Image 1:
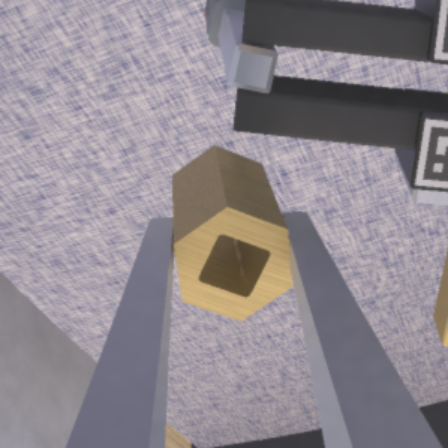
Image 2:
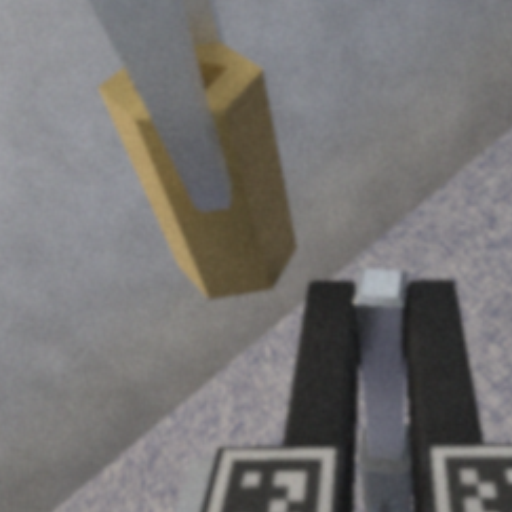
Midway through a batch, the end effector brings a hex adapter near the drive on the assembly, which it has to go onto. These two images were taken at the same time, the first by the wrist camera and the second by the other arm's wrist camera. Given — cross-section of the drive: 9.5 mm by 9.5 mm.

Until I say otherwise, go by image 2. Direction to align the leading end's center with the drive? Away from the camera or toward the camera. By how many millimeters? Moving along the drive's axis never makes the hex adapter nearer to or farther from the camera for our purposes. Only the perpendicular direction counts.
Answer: 10.2 mm toward
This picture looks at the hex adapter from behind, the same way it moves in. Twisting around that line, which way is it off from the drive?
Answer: Clockwise.
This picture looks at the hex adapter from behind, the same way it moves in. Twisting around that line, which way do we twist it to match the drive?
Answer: Counterclockwise.
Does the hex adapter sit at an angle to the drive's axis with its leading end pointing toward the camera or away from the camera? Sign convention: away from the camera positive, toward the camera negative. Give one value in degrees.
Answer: 2
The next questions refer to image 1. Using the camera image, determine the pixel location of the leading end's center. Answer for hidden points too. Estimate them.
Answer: (219, 193)
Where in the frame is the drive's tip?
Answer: (253, 69)
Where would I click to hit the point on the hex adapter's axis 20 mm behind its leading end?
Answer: (227, 229)
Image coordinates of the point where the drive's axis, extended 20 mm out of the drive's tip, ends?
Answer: (261, 91)
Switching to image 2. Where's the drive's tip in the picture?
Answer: (381, 282)
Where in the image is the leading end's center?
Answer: (239, 258)
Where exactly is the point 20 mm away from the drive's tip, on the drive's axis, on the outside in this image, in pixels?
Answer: (378, 197)
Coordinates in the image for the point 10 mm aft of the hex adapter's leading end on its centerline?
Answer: (226, 219)
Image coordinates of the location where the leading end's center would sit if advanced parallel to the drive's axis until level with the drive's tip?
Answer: (242, 268)
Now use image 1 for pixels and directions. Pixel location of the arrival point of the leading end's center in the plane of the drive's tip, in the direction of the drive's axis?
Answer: (219, 188)
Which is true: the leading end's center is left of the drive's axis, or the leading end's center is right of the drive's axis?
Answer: left
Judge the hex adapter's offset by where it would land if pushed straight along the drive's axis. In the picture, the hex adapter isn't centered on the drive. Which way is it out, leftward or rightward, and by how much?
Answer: Leftward, 12.1 mm
